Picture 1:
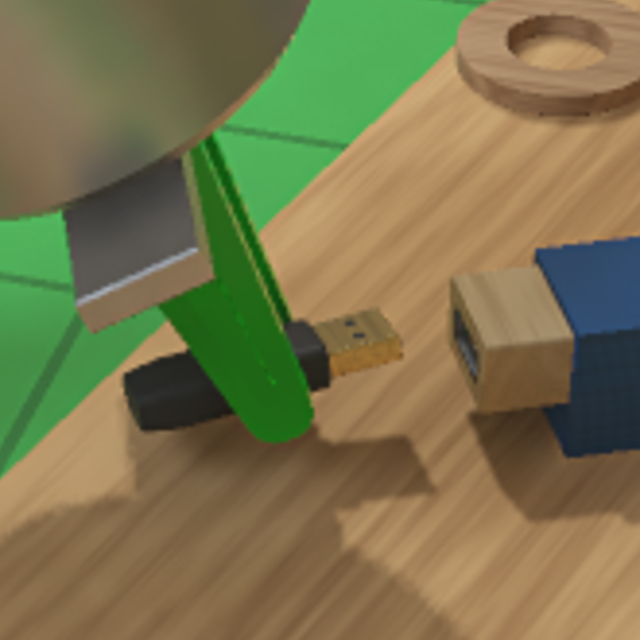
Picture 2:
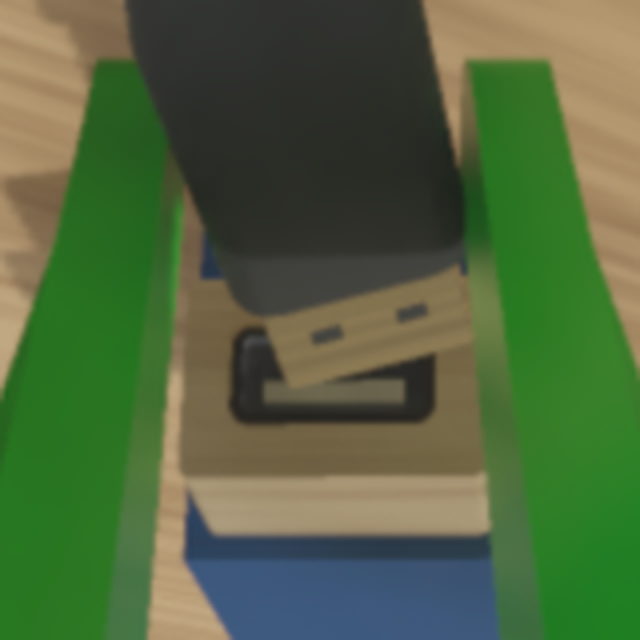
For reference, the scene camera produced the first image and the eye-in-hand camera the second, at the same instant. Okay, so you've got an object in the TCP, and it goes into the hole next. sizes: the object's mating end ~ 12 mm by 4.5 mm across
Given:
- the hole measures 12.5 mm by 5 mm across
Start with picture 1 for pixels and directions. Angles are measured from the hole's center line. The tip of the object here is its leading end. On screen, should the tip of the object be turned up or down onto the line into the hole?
down
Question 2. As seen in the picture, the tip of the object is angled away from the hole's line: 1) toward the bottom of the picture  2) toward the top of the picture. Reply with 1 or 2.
2
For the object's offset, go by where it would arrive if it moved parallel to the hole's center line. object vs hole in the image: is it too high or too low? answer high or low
high
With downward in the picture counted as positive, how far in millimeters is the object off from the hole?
-3.3 mm
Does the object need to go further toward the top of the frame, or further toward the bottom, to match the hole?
Further toward the bottom
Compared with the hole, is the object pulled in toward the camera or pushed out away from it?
Pushed out
